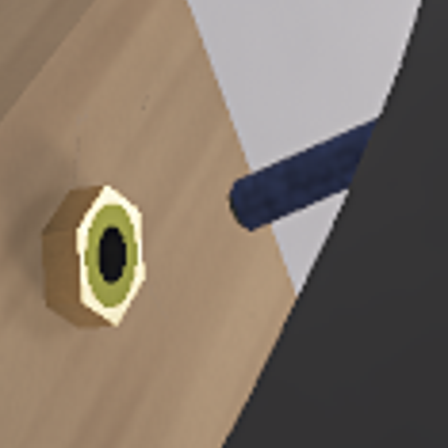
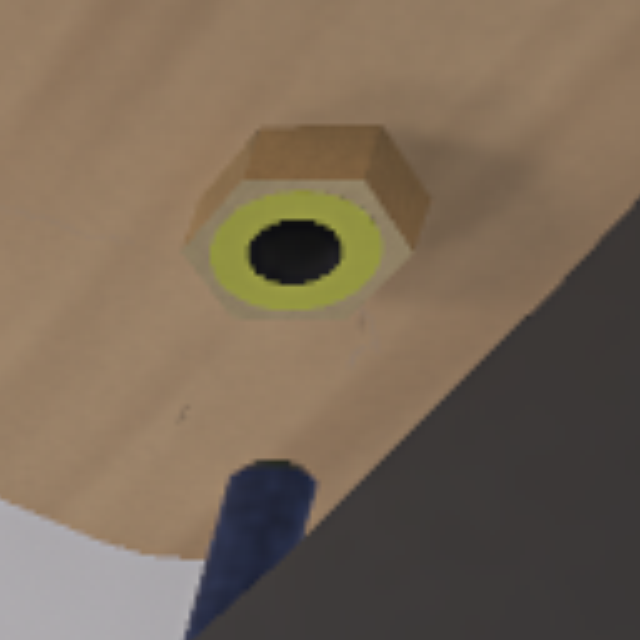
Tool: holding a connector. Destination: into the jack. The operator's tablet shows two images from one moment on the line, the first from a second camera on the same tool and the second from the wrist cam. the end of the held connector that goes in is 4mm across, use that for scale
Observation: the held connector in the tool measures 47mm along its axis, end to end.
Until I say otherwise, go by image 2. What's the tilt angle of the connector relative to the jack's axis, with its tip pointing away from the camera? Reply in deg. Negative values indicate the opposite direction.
-17
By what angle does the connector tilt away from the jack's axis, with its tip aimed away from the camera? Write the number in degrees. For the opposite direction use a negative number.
-17
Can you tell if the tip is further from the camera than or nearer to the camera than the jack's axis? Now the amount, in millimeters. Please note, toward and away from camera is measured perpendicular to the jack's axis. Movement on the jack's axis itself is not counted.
further, 1.2 mm
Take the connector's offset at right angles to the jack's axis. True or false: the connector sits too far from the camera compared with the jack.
True
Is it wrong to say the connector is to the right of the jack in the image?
No
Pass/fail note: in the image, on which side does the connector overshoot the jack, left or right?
Right
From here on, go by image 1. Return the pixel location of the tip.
(237, 208)
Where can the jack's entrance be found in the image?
(111, 254)
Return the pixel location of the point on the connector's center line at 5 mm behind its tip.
(296, 182)
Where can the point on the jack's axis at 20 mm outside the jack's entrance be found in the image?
(345, 228)
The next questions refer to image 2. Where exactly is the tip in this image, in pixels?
(276, 471)
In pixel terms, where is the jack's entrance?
(294, 252)
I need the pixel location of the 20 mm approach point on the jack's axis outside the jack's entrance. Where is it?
(179, 588)
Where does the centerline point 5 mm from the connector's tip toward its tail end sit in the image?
(247, 572)
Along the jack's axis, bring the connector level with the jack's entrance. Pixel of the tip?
(342, 275)
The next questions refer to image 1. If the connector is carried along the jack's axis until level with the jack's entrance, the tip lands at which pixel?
(101, 224)
